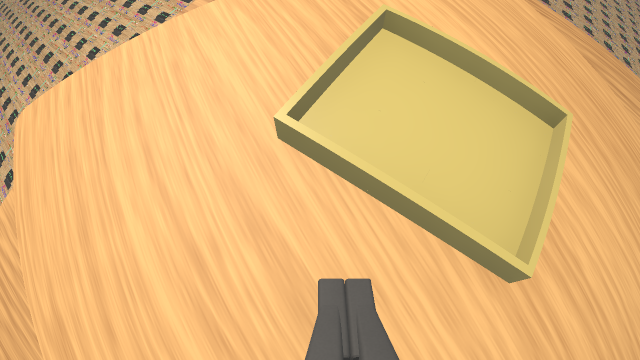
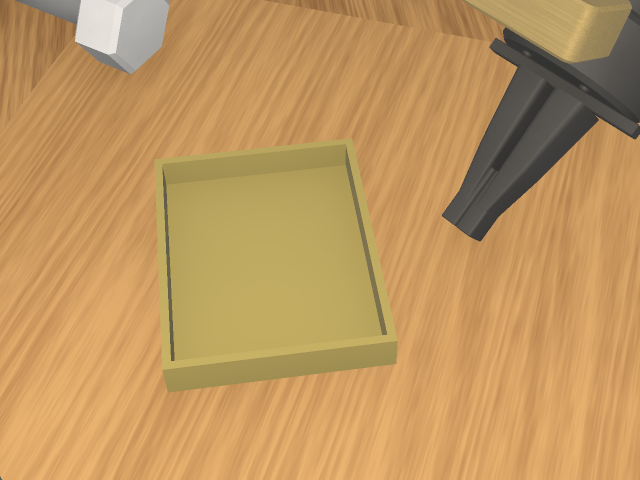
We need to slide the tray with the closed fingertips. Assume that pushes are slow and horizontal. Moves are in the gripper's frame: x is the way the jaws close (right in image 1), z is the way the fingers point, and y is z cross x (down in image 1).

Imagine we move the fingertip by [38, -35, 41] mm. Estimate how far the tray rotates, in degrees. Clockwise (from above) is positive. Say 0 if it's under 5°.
0
